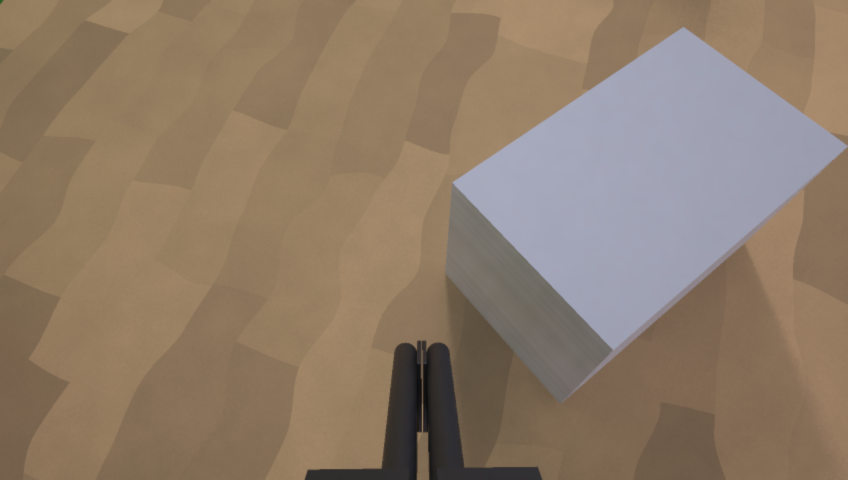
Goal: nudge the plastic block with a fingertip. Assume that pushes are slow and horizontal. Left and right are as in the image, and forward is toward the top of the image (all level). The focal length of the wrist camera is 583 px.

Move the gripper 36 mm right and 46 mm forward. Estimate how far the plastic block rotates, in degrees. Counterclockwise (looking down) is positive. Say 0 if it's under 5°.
-14

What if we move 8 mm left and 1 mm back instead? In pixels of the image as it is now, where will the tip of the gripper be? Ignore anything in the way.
(391, 375)

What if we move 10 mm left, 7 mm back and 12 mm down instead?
(383, 410)
